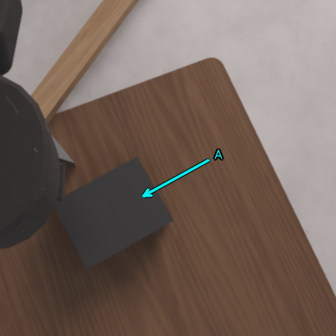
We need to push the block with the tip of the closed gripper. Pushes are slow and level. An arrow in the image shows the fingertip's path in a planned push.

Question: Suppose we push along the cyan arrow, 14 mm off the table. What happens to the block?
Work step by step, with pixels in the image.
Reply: The push goes from (208, 160) to (143, 195).
In the image, it goes mostly left.
The center of mass is at (111, 213).
The push's line passes through the center of mass.
Pushing left, through the center of mass, slides it with almost no turn.
Answer: It slides along with almost no turn.
